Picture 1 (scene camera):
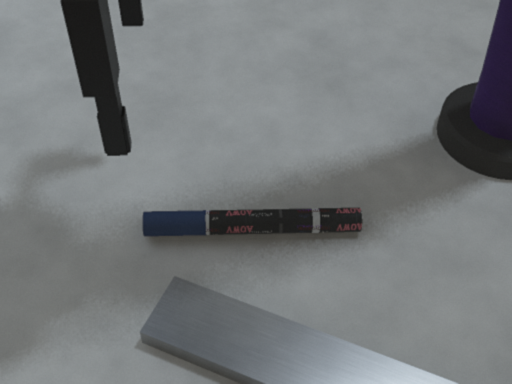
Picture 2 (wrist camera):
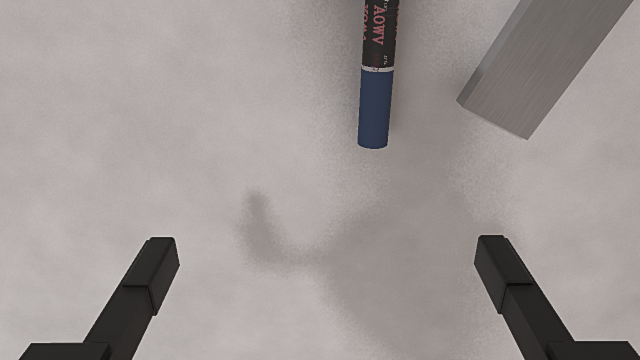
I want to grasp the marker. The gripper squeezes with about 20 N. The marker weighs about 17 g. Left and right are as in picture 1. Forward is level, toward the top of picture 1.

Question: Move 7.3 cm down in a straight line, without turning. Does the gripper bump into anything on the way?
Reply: No
